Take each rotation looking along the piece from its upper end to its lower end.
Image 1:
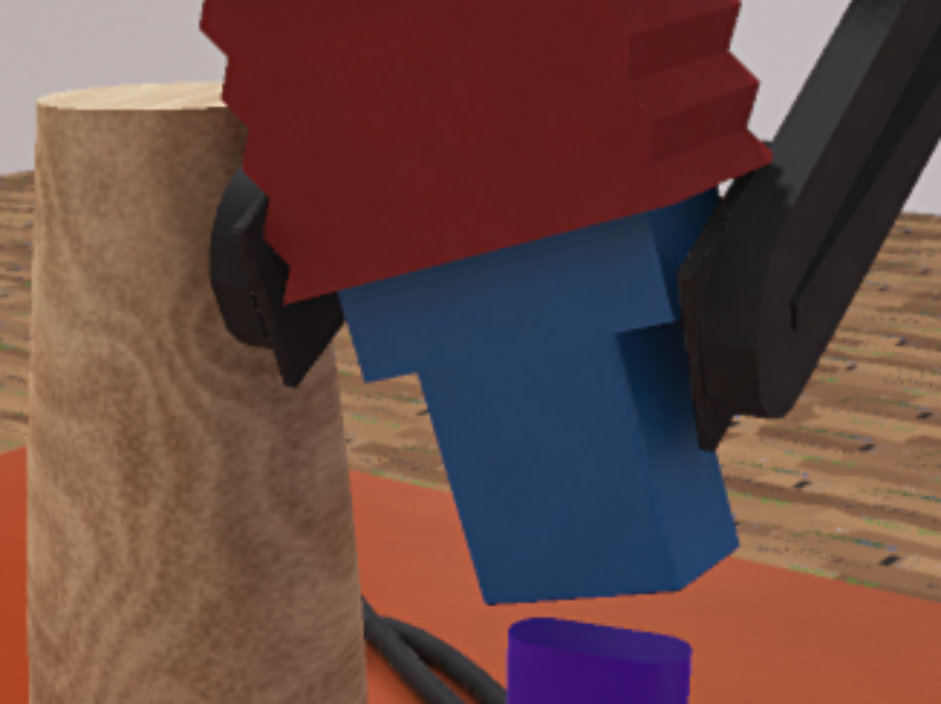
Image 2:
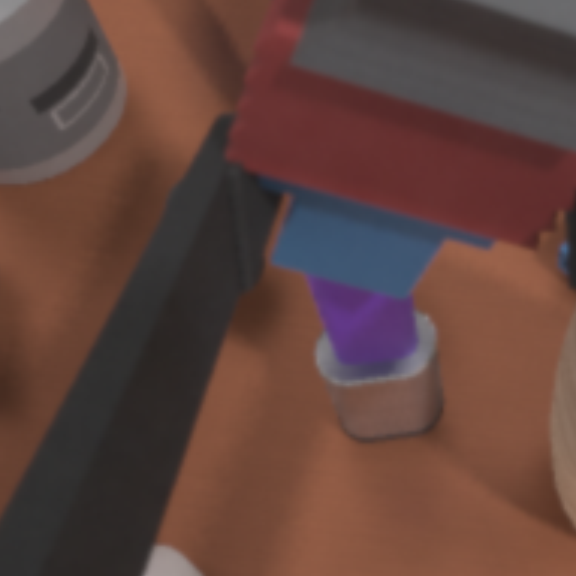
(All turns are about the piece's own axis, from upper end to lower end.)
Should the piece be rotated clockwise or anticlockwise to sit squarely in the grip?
Anticlockwise
